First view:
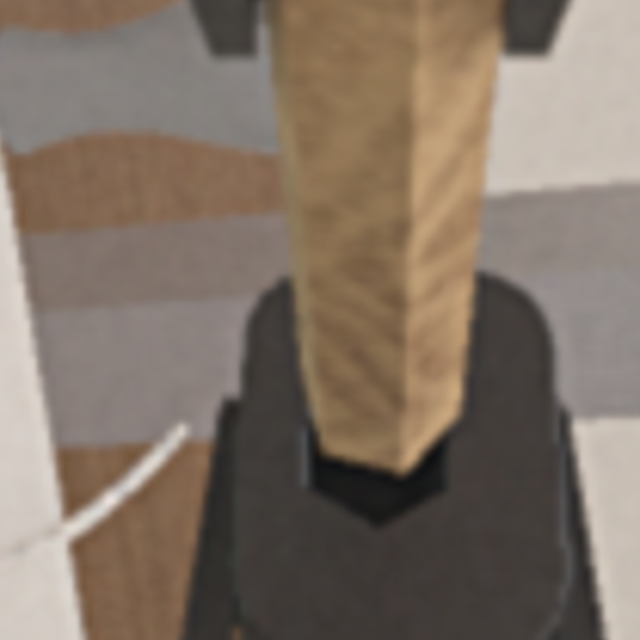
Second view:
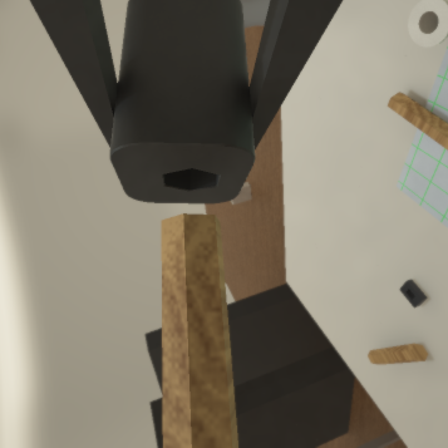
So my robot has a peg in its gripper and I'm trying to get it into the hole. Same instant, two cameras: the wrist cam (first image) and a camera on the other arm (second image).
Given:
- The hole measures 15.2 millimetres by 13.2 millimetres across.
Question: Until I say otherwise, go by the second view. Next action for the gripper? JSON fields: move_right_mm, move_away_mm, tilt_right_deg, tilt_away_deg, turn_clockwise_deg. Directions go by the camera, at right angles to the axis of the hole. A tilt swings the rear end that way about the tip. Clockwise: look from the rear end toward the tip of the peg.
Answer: {"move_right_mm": -0.1, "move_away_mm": -1.8, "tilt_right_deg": -3, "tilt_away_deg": 0, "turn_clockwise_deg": 16}
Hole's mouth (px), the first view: [377, 448]
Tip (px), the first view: [380, 395]
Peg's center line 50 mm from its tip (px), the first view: [380, 131]
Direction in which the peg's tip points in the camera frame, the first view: [0.02, 0.54, 0.84]
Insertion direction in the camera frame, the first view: [-0.03, 0.54, 0.84]
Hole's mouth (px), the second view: [191, 180]
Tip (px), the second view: [191, 221]
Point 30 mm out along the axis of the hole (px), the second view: [190, 316]
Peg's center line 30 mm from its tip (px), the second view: [198, 369]
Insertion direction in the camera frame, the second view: [0.01, -0.90, 0.43]
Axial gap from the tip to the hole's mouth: 9.5 mm
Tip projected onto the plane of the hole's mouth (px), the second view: [191, 183]
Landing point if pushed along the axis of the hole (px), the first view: [375, 429]
